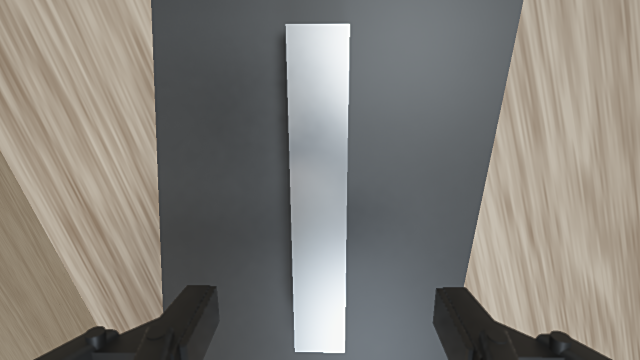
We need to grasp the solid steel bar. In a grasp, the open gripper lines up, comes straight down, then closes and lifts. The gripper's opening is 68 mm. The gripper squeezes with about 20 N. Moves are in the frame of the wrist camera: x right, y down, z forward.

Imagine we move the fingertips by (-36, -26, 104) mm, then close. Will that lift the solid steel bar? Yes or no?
No

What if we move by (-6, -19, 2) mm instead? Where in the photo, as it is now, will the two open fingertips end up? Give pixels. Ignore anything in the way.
(200, 240) and (412, 242)

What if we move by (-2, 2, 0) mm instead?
(211, 310) and (426, 312)

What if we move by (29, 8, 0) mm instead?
(310, 328) and (526, 330)
